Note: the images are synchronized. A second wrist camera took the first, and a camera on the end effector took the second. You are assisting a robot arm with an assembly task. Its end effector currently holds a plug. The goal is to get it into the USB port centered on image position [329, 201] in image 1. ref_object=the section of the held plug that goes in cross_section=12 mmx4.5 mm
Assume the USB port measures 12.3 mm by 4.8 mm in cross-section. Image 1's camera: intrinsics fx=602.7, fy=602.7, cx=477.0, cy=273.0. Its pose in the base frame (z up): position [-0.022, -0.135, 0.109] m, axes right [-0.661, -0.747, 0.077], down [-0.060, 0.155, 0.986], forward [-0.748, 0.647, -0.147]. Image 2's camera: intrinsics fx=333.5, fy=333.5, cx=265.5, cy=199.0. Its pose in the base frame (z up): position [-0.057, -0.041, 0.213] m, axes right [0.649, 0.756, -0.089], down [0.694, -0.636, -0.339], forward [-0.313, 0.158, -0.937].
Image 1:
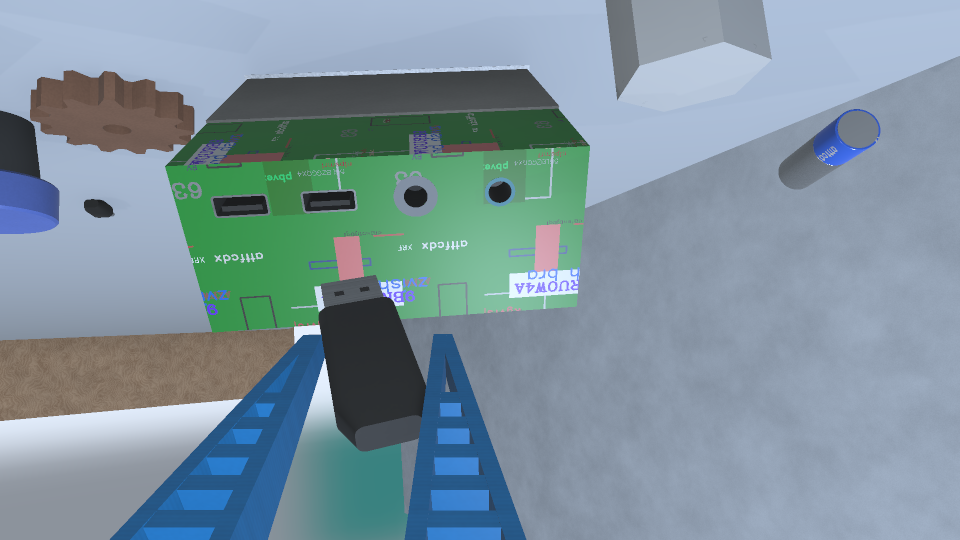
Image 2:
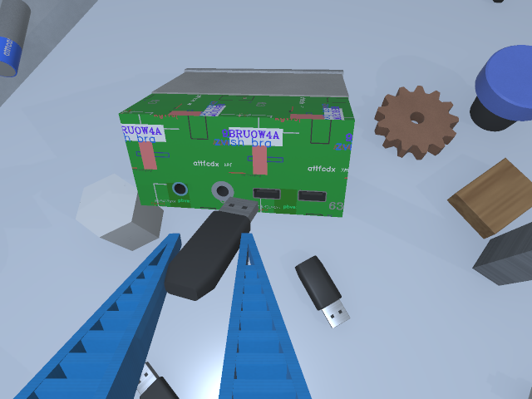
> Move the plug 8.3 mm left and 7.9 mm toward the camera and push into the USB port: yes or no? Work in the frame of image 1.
No. Tilt the plug's back end 11° left and 5° away from the camera, pivoting on its tip. Then make that move, and push it straight in.
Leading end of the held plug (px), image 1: (349, 287)
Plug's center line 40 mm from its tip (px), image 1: (381, 404)
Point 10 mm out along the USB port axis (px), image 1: (324, 218)
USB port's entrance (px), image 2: (266, 193)
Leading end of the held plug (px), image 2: (244, 203)
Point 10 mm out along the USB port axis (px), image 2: (263, 204)
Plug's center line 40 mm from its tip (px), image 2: (193, 273)
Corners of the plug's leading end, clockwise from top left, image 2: (229, 196), (258, 201), (258, 210), (230, 205)
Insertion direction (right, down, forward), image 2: [0.13, -0.52, 0.84]
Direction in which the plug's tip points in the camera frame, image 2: [0.33, -0.51, 0.79]
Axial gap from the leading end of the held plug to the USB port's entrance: 25.3 mm
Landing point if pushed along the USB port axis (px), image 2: (254, 174)
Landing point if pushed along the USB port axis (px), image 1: (357, 236)
